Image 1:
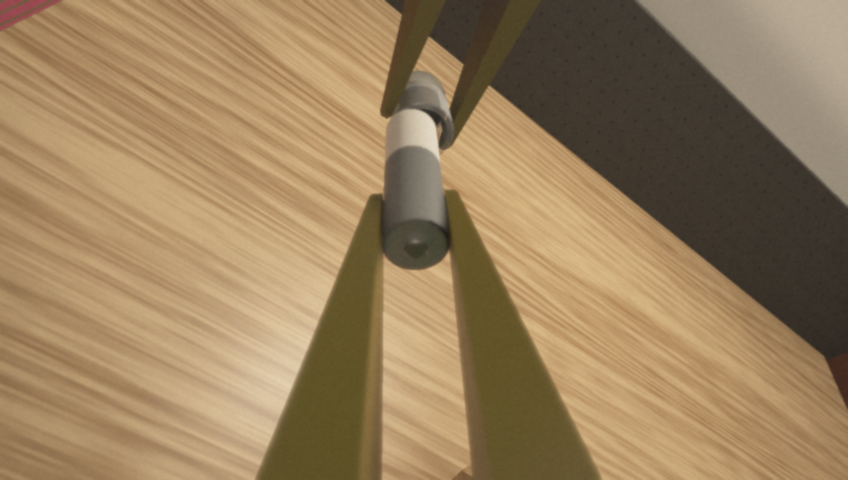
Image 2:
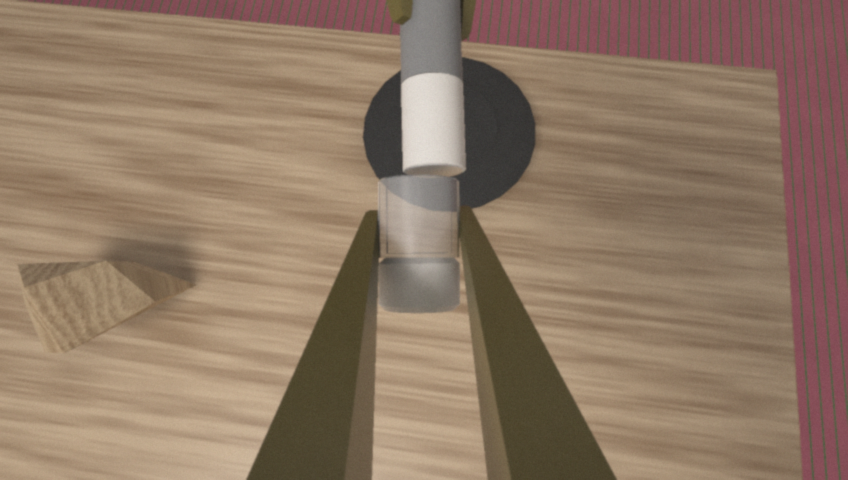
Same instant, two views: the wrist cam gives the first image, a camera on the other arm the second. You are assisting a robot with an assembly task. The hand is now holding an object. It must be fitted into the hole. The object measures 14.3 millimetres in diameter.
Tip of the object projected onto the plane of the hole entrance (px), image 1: (410, 128)
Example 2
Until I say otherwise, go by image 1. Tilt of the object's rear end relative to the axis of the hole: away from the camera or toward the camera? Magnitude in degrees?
Away, 3 deg
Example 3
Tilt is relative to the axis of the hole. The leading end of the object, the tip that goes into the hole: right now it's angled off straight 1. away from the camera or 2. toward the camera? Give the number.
2
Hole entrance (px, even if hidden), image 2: (418, 180)
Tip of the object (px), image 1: (410, 132)
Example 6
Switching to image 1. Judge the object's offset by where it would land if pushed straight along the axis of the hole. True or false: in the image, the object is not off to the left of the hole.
False
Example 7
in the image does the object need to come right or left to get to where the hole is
right
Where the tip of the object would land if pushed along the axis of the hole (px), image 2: (434, 181)
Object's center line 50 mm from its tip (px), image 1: (416, 246)
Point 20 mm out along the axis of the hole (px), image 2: (418, 93)
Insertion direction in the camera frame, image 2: [0.01, 1.00, -0.04]
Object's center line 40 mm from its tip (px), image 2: (429, 5)
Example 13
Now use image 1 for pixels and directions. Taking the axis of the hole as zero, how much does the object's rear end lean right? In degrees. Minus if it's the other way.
-1
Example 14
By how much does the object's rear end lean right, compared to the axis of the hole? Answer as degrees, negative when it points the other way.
-1
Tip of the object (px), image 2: (434, 171)
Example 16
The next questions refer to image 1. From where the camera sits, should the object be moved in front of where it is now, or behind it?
behind
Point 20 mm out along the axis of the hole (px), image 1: (426, 166)
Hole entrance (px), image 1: (422, 133)
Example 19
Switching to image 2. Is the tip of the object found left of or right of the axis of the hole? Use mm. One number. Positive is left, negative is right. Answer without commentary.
-3.6
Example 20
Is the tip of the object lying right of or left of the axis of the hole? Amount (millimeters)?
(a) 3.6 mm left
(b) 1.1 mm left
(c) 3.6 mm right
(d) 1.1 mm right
c
